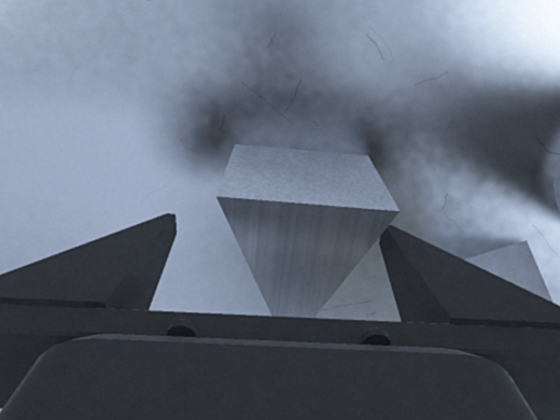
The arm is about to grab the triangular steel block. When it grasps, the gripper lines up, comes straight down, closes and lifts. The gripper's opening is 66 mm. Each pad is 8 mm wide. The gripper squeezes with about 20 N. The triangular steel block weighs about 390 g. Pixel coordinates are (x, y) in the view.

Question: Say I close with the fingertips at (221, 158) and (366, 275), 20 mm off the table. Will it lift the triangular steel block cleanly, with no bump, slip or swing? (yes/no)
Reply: yes
